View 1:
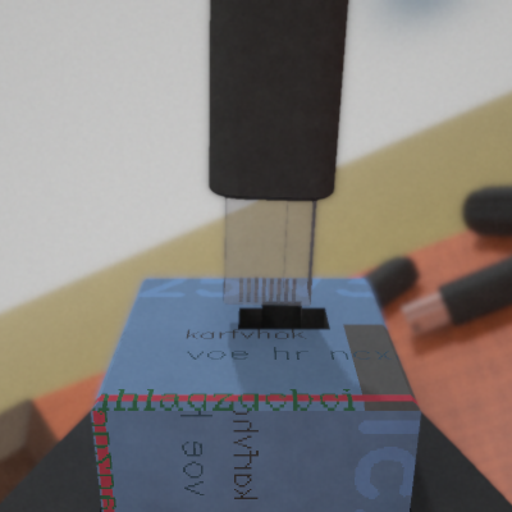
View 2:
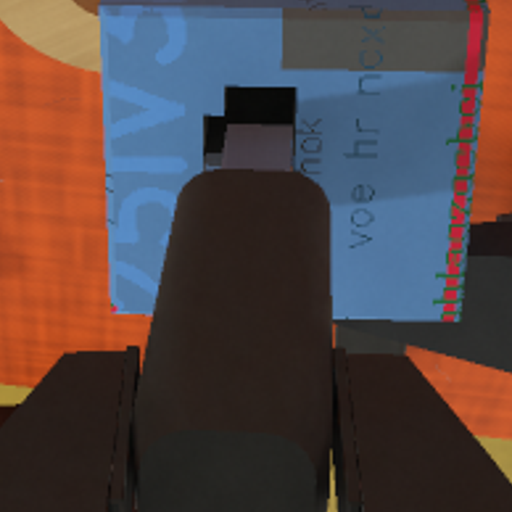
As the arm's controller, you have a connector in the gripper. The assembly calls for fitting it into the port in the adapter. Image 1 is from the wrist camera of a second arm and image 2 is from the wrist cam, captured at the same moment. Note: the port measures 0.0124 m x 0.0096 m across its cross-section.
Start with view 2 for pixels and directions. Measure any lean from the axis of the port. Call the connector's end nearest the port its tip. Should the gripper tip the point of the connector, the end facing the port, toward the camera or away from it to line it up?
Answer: Toward the camera
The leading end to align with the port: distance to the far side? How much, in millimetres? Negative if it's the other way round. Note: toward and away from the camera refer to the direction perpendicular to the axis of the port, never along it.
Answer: -2.3
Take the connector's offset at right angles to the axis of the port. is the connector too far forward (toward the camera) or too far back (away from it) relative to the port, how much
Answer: too far back, 2.3 mm
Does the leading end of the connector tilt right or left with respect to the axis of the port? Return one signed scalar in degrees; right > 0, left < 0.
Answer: 2
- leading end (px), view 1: (266, 297)
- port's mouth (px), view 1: (283, 318)
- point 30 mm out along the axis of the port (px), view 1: (287, 93)
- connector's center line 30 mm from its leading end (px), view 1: (275, 65)
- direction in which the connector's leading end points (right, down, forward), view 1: [-0.03, 0.92, 0.39]
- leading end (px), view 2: (259, 175)
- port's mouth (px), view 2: (259, 141)
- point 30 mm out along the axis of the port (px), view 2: (256, 293)
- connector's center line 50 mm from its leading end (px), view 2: (230, 472)
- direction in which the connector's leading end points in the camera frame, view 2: [0.06, -0.44, 0.89]
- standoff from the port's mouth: 3.2 mm
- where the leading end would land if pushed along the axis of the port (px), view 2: (259, 161)
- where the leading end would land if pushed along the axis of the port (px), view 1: (266, 318)
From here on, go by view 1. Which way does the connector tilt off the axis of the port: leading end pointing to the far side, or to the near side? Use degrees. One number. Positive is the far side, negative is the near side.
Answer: -2
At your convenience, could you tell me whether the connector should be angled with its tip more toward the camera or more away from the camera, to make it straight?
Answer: Away
